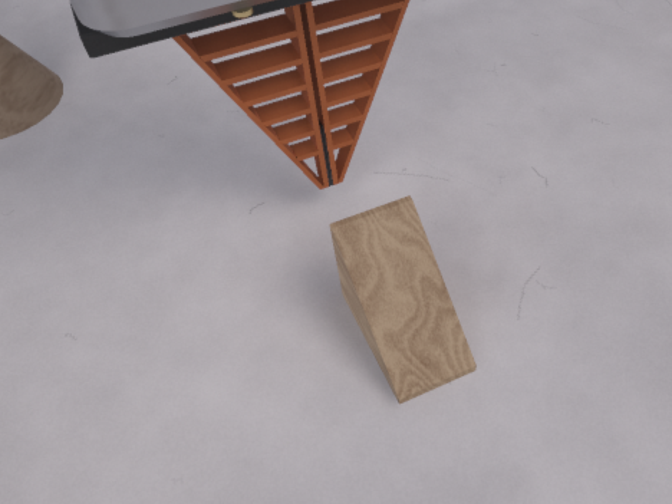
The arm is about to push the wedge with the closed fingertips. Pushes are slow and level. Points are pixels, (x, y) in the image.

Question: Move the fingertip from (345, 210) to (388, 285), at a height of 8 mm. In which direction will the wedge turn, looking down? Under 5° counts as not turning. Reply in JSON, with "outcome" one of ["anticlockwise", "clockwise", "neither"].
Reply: {"outcome": "neither"}
